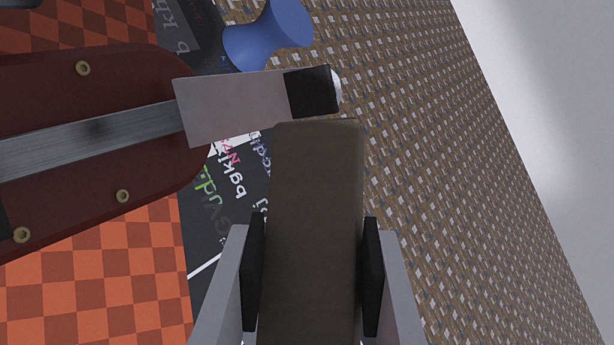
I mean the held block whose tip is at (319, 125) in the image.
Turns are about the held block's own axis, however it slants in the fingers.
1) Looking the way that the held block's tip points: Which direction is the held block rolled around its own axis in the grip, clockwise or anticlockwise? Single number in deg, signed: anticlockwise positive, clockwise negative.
16

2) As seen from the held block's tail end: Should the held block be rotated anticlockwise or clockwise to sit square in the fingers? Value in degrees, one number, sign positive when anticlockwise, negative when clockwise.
-16

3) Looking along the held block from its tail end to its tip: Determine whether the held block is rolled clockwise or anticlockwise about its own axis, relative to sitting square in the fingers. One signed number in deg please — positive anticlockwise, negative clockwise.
16
